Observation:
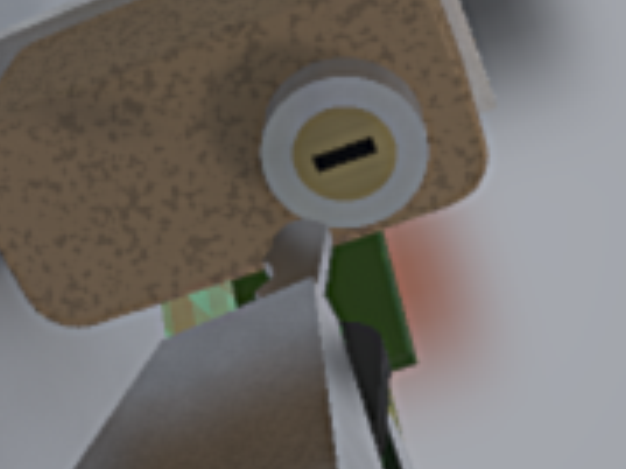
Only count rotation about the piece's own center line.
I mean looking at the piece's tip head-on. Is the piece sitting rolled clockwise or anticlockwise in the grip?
anticlockwise
